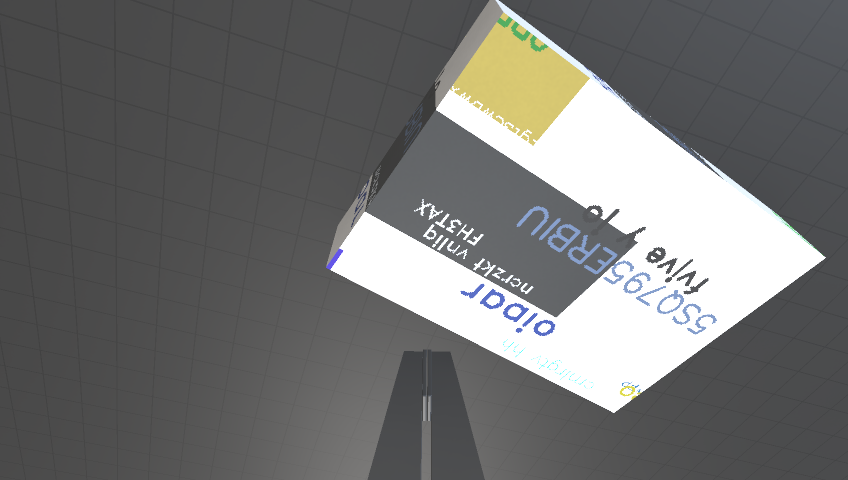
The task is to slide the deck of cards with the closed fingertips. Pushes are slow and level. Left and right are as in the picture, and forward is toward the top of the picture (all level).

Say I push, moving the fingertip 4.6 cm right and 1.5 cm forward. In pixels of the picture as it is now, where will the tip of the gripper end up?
(597, 325)

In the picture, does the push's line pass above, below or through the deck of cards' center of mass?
Below it

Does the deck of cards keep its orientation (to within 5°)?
No

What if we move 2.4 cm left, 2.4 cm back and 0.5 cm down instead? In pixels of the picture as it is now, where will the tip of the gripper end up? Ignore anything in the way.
(353, 401)
